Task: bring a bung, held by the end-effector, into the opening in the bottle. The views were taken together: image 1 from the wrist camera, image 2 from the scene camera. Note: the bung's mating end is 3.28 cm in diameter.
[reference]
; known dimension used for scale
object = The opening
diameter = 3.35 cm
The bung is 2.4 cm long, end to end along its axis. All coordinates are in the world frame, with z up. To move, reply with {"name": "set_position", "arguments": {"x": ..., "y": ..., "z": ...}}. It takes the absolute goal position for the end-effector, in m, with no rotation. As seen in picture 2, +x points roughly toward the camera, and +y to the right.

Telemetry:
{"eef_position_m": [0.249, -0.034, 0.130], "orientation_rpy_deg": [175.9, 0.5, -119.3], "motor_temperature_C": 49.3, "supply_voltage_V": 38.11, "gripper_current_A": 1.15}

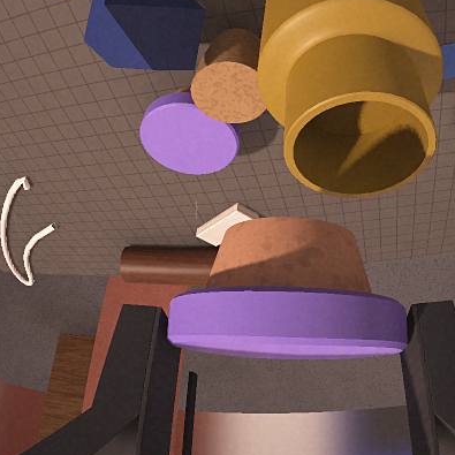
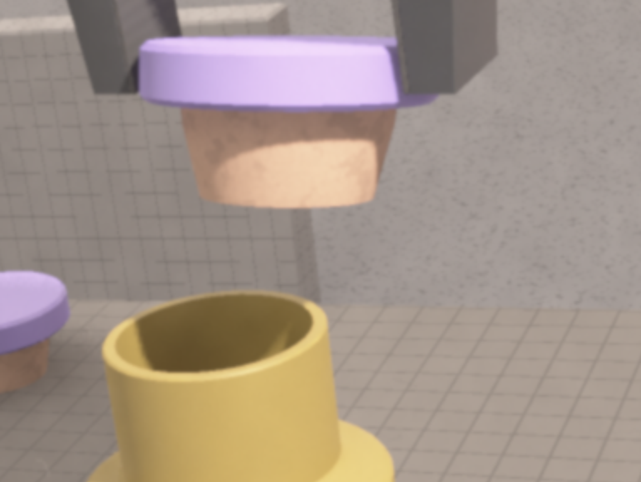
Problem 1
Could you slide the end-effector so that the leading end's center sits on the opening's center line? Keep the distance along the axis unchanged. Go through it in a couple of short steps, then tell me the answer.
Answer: Now at [0.249, -0.034, 0.130]
Move by [-0.009, -0.015, 0.000]
x: 0.249 - 0.009 = 0.240
y: -0.034 - 0.015 = -0.049
z: 0.130 + 0.000 = 0.130
Answer: {"name": "set_position", "arguments": {"x": 0.240, "y": -0.049, "z": 0.130}}
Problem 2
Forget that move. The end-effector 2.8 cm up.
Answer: {"name": "set_position", "arguments": {"x": 0.249, "y": -0.034, "z": 0.158}}
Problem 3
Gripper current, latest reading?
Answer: 1.15 A
